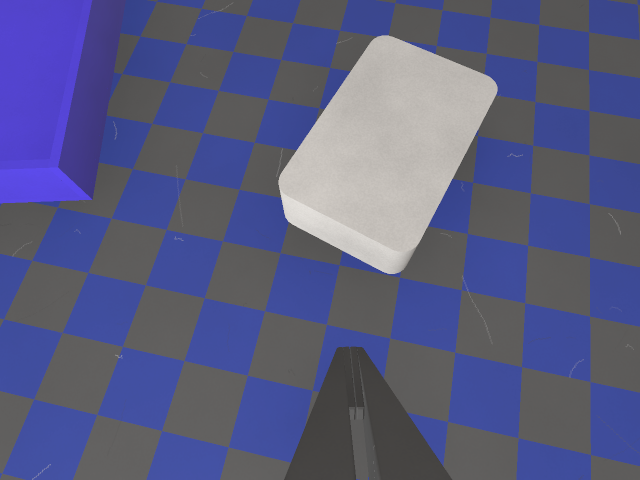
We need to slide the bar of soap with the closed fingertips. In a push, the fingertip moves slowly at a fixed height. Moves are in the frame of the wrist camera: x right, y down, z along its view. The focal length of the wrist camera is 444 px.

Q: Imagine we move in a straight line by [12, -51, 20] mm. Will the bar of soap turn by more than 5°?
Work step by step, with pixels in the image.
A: The push goes from [349, 351] to [375, 217].
In the image, it goes mostly up.
The center of mass is at [388, 150]. Projected to the push's height, it's at [387, 155].
The push's line passes through the center of mass.
Pushing up, through the center of mass, slides it with almost no turn.
Answer: No.

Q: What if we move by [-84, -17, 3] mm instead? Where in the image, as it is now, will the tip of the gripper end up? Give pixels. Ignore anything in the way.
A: [130, 306]
